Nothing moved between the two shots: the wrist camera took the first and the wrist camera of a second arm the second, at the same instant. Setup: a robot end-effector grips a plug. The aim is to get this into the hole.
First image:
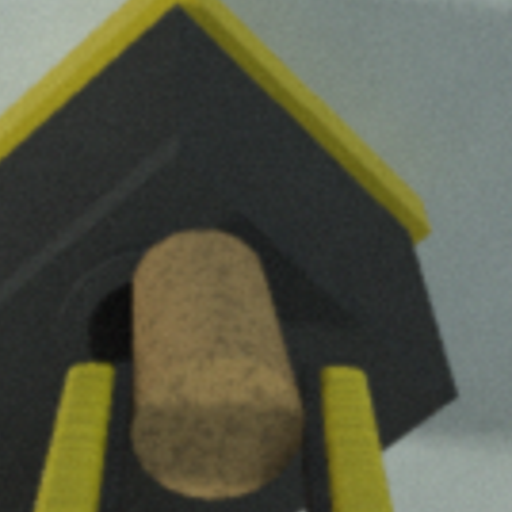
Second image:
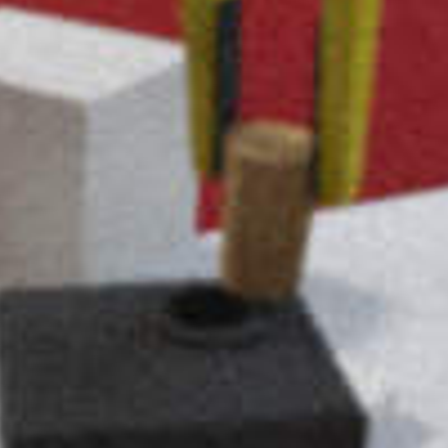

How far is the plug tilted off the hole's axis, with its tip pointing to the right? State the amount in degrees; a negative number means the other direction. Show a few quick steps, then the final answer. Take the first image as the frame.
Tip at [199, 287]
30 mm back along its center line: [217, 422]
If it were straight, that would be at [203, 422]
The difference has a component of 14.1 px to the right
At about 8.42 px/mm, that's 14.1 / 8.42 = 1.7 mm
Its back end leans asin(1.7 / 30) = 3° that way, so its tip points to the left
Final answer: -3
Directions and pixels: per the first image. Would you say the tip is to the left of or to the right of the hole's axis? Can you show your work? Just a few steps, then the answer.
Tip at [199, 287], hole at [155, 336]
Gap along the axis ≈ 4.4 mm
Pushed straight in, it lands at [198, 270]
Its miss has a component of 43.1 px to the right
Scale that way ≈ 7.08 px/mm
Offset = 43.1 / 7.08 = 6.1 mm
Final answer: Right
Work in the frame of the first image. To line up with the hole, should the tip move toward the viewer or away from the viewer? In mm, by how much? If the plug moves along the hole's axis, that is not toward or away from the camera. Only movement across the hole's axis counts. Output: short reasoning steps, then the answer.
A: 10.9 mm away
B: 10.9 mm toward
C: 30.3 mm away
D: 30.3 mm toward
The first image: tip at [199, 287], hole at [155, 336]
The second image: tip at [260, 278], hole at [208, 307]
Let g be the gap along the axis, d the offset away from the first image's camera, and s the offset to the right in the first image
s ≈ 6.1 mm
In the first image it looks -6.7 mm out along the axis: 0.56 g + 0.83 d - 0.02 s = -6.7
In the second image it looks 6.8 mm out along the axis: 0.88 g - 0.41 d - 0.24 s = 6.8
Solving: g = 4.3 mm, d = -10.9 mm
Final answer: A
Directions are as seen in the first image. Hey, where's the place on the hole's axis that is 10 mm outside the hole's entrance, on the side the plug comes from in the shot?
[155, 377]
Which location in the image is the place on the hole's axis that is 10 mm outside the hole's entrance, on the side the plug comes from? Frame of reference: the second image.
[210, 265]
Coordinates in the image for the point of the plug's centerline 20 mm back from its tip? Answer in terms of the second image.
[270, 193]
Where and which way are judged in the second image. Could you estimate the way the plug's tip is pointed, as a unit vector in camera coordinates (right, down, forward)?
[-0.12, 0.86, 0.49]
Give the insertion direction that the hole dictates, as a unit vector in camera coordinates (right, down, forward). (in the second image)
[-0.07, 0.88, 0.47]
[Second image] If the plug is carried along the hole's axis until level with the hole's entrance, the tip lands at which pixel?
[259, 296]
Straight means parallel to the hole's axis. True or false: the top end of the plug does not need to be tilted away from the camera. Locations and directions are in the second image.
False
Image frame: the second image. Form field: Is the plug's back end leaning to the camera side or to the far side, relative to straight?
The back end leans 2° to the camera side.
